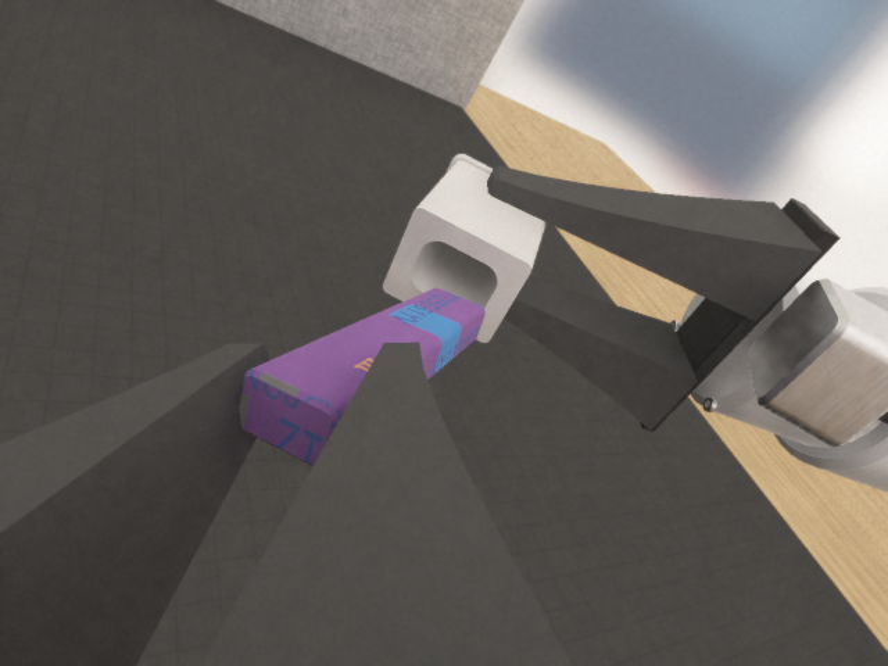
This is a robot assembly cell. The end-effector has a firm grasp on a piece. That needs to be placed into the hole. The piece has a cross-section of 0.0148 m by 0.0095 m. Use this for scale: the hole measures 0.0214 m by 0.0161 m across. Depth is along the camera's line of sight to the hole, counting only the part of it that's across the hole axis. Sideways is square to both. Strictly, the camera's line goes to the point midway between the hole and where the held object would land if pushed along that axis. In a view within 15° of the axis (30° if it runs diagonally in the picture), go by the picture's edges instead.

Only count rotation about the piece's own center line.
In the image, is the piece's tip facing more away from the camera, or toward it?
Away
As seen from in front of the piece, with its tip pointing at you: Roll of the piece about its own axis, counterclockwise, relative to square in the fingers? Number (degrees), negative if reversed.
19.5
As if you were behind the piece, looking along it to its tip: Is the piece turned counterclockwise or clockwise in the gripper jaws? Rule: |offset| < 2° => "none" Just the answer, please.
Clockwise
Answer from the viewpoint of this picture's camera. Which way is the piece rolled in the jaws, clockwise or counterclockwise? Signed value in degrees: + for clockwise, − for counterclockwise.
19.5
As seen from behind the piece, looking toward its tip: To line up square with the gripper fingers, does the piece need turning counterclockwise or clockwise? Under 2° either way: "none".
Counterclockwise
